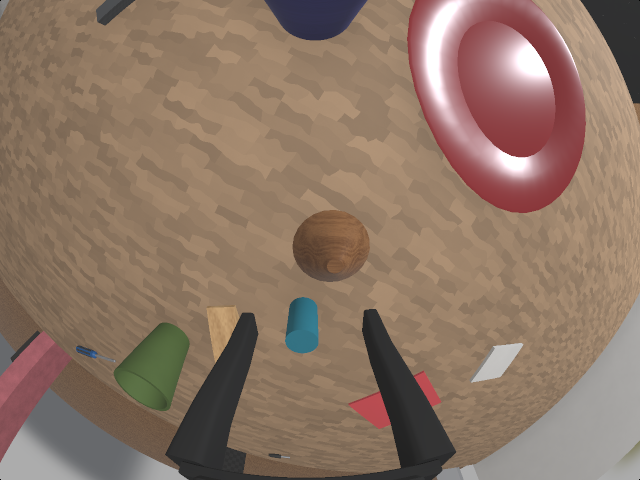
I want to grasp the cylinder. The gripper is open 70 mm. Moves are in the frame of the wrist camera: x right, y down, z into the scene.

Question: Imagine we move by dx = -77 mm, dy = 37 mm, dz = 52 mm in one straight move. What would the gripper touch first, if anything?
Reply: The cylinder

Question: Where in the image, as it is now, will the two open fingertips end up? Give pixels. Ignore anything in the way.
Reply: (195, 336) and (265, 340)

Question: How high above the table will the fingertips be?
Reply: 23 mm
